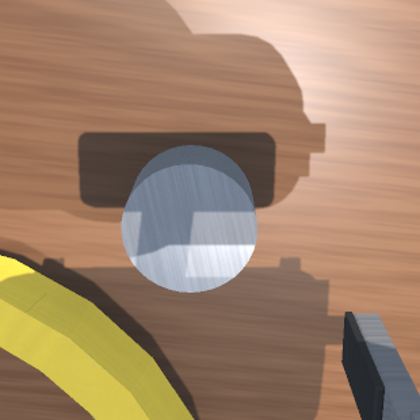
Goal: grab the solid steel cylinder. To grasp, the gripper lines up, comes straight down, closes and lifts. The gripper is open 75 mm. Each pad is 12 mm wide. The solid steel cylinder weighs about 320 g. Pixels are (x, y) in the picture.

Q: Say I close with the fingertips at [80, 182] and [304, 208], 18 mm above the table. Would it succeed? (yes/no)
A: yes
